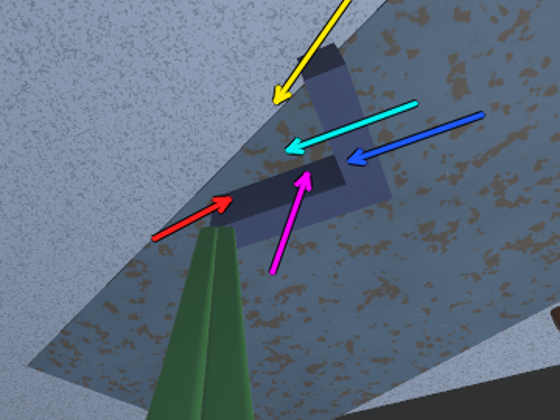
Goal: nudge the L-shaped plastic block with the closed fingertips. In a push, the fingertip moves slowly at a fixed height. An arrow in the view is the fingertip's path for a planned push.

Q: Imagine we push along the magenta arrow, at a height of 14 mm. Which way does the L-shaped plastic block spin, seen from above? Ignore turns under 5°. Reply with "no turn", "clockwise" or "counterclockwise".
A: clockwise
